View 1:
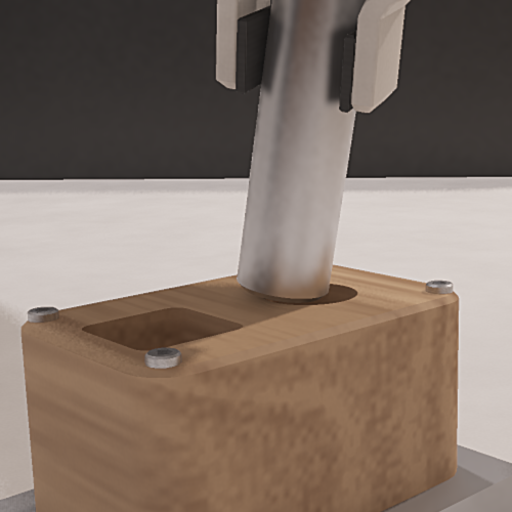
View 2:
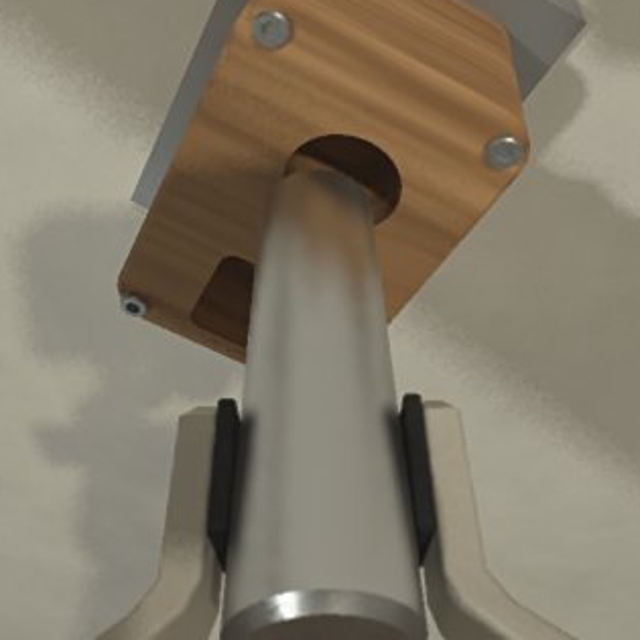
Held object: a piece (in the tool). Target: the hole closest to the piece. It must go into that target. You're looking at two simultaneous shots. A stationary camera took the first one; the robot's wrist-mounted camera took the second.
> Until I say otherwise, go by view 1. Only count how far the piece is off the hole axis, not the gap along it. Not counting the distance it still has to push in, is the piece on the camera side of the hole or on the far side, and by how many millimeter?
On the camera side, 3.0 mm.
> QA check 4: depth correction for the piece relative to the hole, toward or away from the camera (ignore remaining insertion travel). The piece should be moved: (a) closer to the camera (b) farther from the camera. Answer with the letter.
b
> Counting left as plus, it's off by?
5.8 mm
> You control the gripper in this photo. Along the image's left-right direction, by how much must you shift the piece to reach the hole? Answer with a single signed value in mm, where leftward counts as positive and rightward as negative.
-5.8 mm
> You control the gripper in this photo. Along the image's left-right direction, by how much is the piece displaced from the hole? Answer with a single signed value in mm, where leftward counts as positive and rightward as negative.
+5.8 mm
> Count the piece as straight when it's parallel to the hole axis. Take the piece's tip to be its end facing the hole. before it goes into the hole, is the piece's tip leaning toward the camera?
no
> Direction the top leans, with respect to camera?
Toward the camera.
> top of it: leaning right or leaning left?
right
